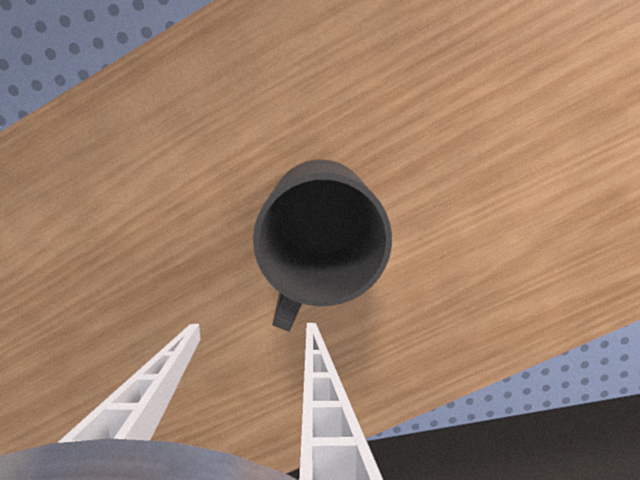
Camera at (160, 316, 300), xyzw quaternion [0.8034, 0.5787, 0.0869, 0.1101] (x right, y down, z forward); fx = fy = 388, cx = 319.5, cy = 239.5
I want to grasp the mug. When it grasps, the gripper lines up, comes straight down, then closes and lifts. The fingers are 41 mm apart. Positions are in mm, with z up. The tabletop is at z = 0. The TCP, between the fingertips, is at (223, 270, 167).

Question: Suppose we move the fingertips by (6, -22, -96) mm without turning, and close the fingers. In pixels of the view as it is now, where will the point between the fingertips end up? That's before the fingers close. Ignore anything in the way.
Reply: (247, 273)

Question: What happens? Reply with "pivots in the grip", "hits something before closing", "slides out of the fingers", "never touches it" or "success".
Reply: hits something before closing

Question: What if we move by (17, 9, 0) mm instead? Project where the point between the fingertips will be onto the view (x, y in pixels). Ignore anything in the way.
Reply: (291, 361)

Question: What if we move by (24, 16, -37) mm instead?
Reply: (312, 325)

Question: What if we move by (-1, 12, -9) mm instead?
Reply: (284, 308)

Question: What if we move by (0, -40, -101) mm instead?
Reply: (218, 270)

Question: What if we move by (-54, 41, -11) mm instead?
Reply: (309, 157)

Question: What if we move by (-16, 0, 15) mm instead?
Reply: (228, 313)

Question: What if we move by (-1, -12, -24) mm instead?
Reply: (234, 309)
